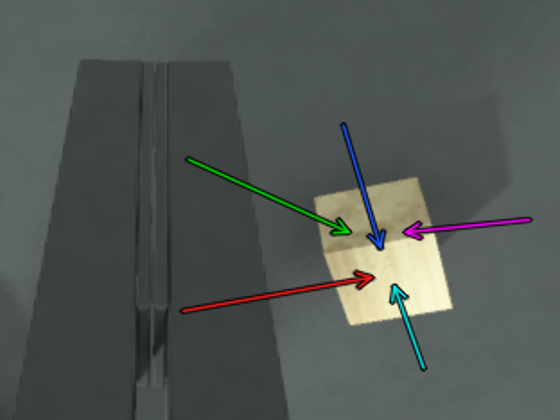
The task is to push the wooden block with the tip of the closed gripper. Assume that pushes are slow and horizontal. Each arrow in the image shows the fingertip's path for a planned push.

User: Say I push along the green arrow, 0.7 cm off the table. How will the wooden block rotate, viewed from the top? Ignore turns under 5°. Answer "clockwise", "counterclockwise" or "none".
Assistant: none

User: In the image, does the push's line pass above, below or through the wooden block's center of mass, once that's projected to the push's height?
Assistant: Through it

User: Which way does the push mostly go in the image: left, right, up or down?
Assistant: right
